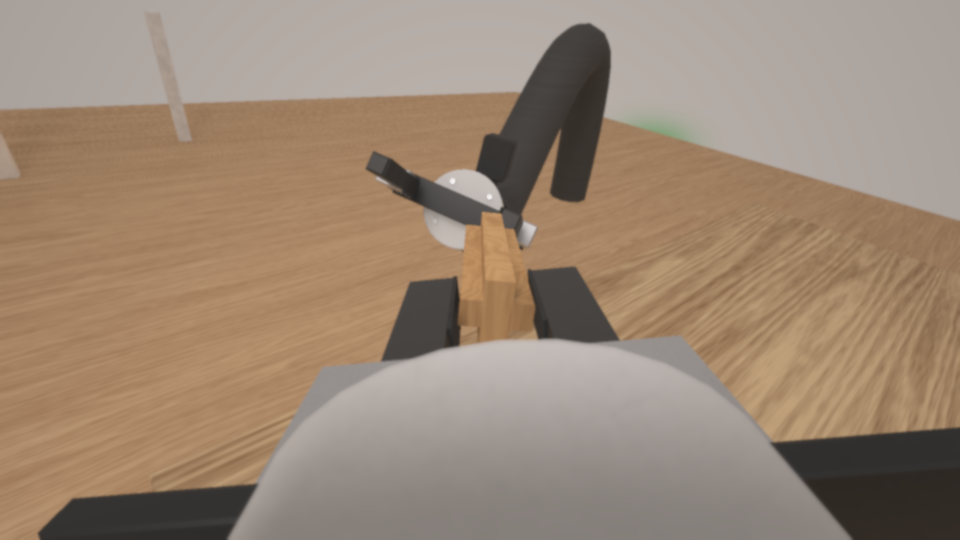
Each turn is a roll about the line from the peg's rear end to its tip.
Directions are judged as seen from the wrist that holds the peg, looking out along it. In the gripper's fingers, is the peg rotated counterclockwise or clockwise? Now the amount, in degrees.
clockwise, 11°
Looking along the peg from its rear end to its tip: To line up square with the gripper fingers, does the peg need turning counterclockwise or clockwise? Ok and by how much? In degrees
counterclockwise, 11°
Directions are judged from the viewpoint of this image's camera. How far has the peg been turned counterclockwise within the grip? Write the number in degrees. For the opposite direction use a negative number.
-11
